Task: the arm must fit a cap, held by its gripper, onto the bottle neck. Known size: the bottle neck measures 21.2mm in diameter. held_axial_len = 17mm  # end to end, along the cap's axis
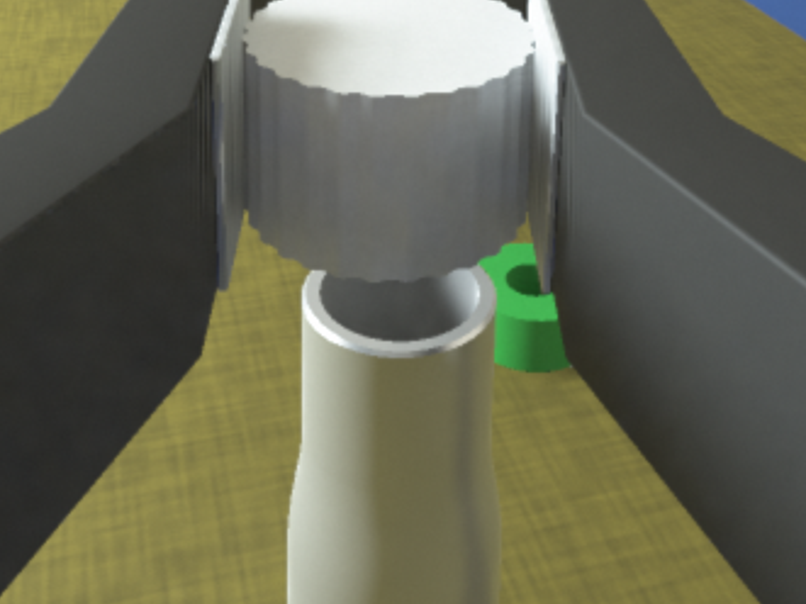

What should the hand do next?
Shift the cap 1.4 mm right and 12.3 mm away from the camera. Then push it straight on.
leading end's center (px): (387, 197)
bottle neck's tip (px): (399, 289)
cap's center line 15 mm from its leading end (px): (389, 50)
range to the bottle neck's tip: 13.5 cm
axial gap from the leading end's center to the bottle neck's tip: 18.4 mm
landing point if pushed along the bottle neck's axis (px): (384, 365)
